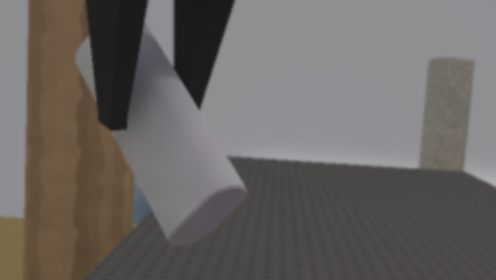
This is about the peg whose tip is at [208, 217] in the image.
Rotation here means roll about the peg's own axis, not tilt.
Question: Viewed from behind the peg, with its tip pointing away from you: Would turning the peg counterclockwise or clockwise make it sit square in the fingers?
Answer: clockwise
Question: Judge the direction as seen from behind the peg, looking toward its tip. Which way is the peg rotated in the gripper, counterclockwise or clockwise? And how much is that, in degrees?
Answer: counterclockwise, 19°
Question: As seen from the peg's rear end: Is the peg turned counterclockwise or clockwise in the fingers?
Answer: counterclockwise
